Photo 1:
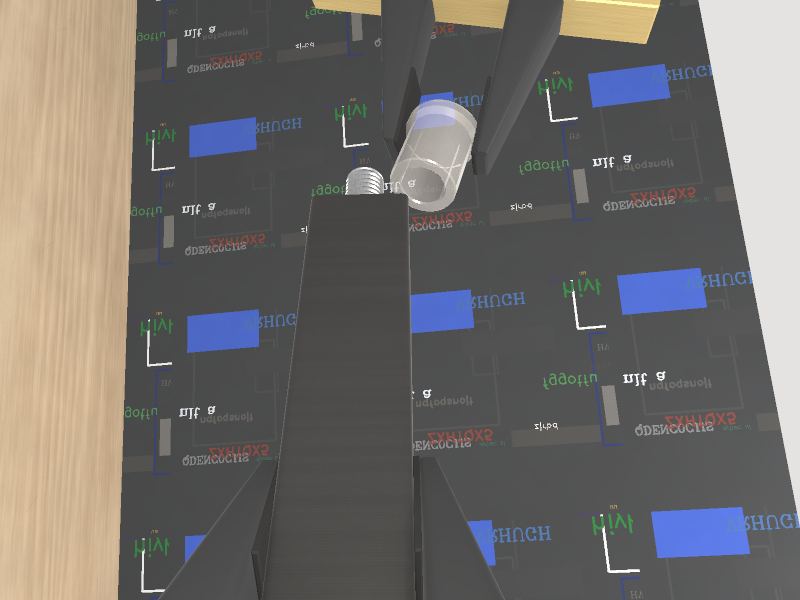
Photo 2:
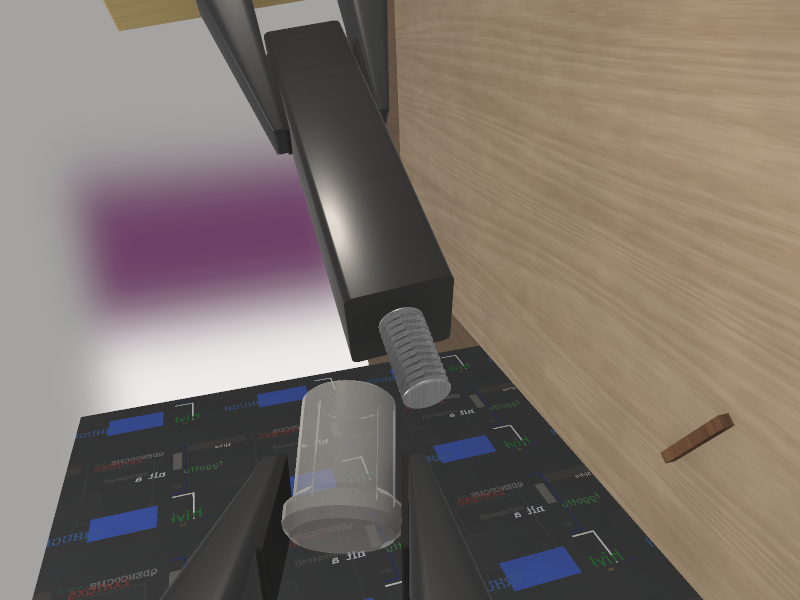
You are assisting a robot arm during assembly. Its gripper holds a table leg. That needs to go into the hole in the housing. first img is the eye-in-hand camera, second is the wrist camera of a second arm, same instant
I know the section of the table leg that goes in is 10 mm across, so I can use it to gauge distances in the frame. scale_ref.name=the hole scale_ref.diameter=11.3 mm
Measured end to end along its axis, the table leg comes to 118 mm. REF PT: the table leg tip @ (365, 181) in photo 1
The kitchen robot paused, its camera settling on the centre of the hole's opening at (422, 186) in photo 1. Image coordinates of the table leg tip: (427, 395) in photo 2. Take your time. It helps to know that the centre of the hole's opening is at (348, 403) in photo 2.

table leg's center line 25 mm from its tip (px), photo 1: (361, 250)
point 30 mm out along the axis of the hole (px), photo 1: (389, 270)
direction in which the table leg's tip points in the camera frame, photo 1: [0.00, -0.76, 0.65]
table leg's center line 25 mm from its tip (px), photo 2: (391, 296)
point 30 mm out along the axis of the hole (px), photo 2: (354, 281)
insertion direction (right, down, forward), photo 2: [0.01, 0.79, -0.62]
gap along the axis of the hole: 1 mm
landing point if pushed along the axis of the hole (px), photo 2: (427, 401)
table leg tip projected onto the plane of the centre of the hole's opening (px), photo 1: (366, 177)
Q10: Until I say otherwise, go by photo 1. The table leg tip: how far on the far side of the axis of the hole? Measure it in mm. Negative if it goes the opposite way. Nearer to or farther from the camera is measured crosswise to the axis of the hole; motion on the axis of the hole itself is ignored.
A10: 5
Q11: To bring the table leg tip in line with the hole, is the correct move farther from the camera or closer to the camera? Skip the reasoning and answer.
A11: closer
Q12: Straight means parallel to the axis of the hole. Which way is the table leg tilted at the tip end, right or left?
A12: Left
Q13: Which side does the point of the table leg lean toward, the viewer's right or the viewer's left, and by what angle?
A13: The viewer's left, 15°
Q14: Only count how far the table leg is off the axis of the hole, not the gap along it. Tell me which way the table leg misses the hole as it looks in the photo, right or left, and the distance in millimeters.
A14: Left, 14 millimeters
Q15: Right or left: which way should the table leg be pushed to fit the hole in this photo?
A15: It should be pushed to the right.
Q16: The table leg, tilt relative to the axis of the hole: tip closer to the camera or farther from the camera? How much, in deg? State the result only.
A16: 6° farther
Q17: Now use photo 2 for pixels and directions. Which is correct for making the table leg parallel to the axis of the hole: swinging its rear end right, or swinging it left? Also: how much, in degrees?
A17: 16° right
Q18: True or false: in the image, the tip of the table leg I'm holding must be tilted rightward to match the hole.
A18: False
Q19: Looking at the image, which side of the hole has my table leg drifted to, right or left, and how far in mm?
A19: Right, 15 mm
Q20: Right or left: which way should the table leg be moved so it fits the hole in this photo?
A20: left
